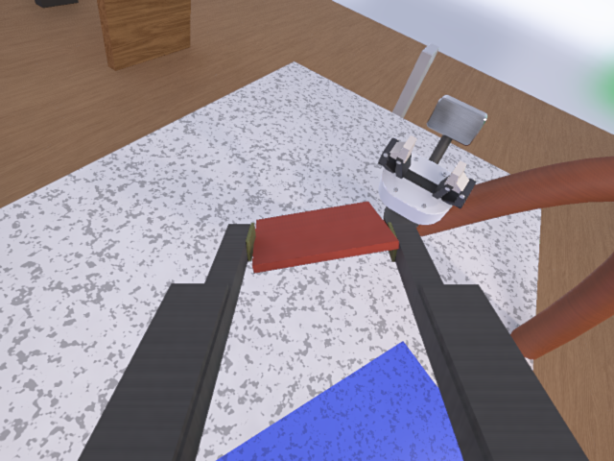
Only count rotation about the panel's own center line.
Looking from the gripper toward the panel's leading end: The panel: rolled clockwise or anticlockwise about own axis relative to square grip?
anticlockwise

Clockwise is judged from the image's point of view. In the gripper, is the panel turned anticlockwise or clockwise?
anticlockwise

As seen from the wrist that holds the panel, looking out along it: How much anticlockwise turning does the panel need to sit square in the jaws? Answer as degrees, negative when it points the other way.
-7.8
